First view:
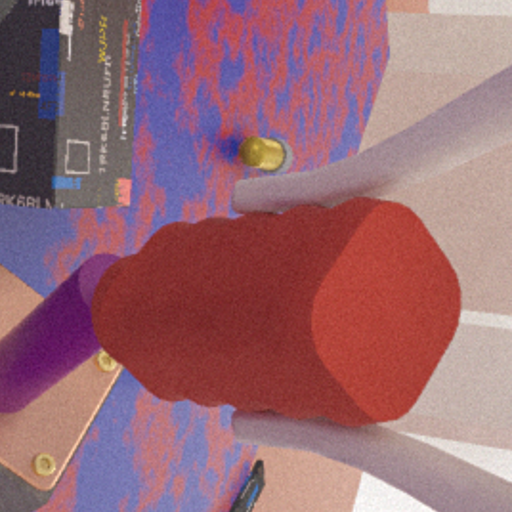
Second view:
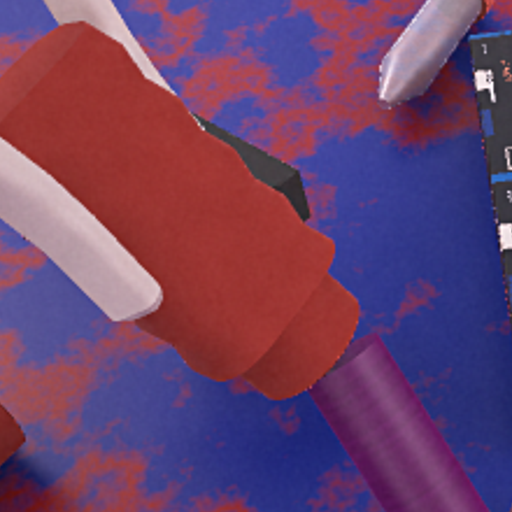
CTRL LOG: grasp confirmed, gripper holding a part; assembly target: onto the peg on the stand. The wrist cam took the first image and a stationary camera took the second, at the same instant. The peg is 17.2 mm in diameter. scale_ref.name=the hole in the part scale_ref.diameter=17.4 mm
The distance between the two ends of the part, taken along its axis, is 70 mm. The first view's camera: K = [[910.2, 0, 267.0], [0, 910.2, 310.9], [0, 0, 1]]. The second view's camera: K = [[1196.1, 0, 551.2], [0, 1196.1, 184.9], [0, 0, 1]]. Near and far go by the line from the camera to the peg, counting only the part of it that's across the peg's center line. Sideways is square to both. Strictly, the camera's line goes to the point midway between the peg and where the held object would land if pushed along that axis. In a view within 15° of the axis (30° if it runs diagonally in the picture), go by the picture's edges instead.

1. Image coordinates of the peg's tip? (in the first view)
(114, 289)

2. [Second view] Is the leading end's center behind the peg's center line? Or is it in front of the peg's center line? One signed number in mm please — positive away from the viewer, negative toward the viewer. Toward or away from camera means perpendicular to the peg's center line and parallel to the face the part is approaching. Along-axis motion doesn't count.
-7

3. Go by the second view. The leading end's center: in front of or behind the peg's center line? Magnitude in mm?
In front, 7 mm

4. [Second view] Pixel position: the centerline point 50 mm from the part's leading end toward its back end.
(107, 172)

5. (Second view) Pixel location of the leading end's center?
(310, 345)

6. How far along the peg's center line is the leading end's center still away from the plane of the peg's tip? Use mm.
6 mm

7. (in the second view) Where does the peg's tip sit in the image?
(340, 357)

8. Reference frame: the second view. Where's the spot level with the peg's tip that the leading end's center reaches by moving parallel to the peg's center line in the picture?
(328, 373)

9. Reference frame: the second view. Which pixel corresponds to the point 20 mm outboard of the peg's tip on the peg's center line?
(285, 271)

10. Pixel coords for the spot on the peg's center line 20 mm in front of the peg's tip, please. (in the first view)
(164, 247)

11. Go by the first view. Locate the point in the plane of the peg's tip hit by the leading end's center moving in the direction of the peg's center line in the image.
(127, 323)

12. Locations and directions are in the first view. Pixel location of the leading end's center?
(142, 311)

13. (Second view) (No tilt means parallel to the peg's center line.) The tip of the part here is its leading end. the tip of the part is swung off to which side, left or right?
right

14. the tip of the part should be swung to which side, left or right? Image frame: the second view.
left

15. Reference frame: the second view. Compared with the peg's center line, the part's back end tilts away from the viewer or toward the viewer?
Toward

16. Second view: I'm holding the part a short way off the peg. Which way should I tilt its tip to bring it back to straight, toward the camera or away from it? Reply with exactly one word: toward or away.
toward

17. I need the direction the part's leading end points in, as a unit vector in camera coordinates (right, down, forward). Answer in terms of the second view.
[0.58, 0.65, 0.50]
